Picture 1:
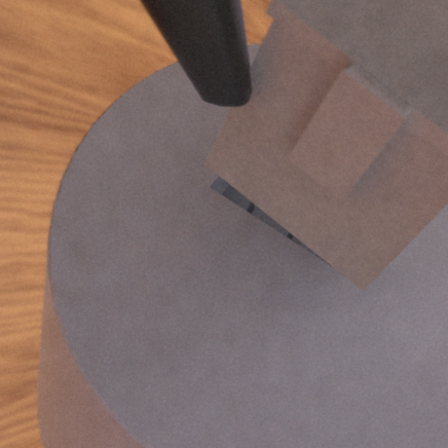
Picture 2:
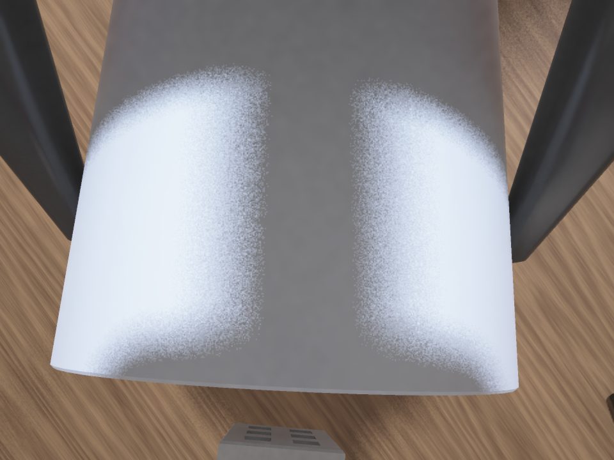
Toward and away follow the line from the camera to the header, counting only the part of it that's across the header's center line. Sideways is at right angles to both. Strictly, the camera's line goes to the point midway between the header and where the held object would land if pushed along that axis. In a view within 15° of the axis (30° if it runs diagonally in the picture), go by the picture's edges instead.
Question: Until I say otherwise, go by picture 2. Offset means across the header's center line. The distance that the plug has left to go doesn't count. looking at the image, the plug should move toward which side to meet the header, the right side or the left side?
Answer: the left side

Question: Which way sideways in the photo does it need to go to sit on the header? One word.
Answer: left

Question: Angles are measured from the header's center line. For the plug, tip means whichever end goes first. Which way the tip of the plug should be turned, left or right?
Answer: It should be turned to the left.

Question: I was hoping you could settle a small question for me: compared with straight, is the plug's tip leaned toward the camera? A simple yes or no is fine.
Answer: No
